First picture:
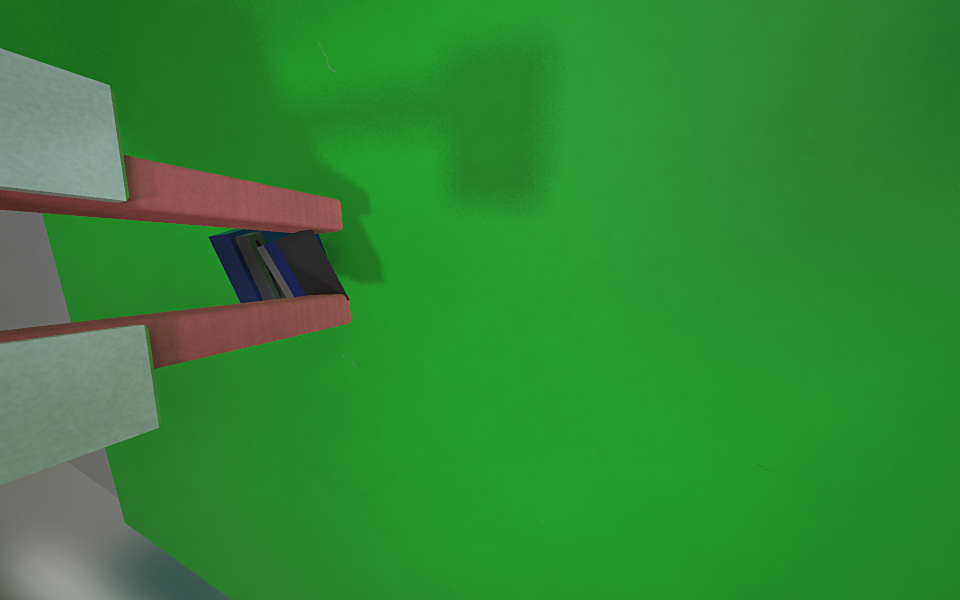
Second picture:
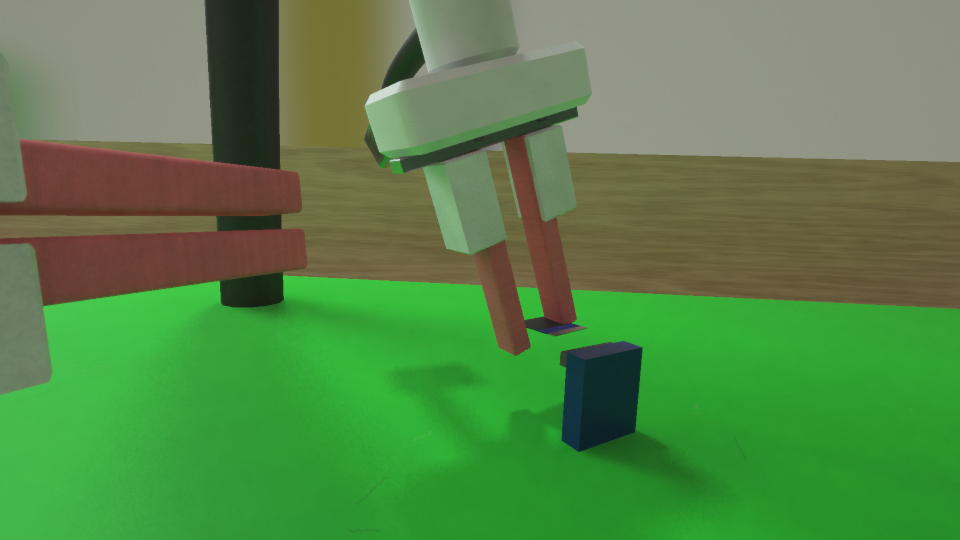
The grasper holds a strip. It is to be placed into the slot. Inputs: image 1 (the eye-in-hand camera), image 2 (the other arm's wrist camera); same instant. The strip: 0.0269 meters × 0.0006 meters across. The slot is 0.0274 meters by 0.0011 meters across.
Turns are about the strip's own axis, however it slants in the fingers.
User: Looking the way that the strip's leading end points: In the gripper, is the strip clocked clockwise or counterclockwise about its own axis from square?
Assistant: Counterclockwise
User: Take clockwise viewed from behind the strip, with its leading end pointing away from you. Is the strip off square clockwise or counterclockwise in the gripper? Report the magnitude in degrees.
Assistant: 21° counterclockwise
